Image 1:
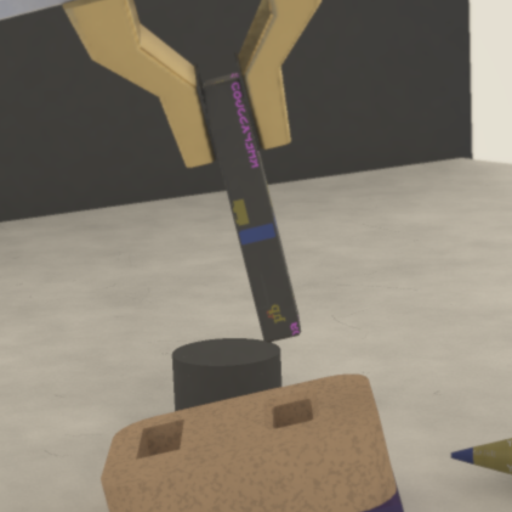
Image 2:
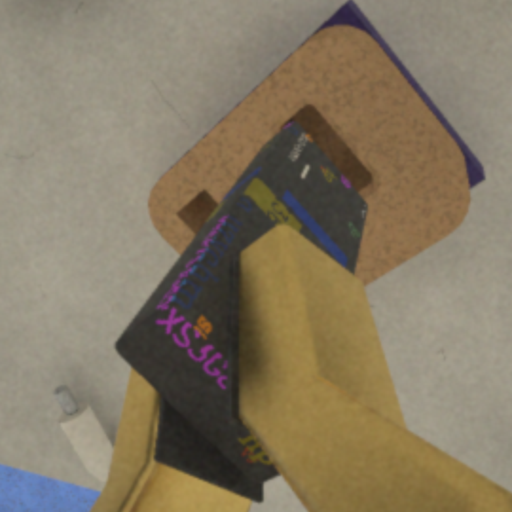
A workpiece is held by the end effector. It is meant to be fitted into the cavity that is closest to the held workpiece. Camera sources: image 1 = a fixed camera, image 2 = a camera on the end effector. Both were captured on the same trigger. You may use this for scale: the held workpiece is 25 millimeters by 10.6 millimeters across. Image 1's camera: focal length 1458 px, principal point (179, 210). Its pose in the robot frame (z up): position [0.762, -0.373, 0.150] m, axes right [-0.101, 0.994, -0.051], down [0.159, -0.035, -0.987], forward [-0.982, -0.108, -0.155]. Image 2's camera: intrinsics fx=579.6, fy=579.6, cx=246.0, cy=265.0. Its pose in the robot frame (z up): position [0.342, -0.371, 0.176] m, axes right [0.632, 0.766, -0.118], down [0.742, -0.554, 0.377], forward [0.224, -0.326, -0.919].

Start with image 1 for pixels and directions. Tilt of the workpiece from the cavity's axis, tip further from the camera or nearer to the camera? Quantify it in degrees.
0 deg
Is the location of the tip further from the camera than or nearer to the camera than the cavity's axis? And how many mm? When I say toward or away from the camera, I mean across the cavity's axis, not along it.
further, 1.6 mm
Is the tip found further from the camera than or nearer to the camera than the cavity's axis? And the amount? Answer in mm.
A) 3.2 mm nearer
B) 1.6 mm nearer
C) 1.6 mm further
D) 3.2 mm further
C
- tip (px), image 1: (282, 329)
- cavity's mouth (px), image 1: (290, 408)
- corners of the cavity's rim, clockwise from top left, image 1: (270, 400), (308, 391), (312, 418), (271, 427)
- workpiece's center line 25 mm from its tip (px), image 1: (261, 243)
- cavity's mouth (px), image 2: (324, 157)
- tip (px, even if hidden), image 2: (315, 177)
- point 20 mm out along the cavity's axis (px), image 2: (311, 187)
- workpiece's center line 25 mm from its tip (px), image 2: (293, 227)
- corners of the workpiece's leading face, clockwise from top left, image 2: (264, 149), (294, 122), (366, 205), (334, 228)
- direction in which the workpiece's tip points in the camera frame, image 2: [0.26, -0.49, 0.84]
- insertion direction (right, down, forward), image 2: [0.26, -0.49, 0.84]
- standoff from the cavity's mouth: 22.4 mm
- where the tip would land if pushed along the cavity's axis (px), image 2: (329, 145)
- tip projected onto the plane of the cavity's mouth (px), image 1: (300, 404)
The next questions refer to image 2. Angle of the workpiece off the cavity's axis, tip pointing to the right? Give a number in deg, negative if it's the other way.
0
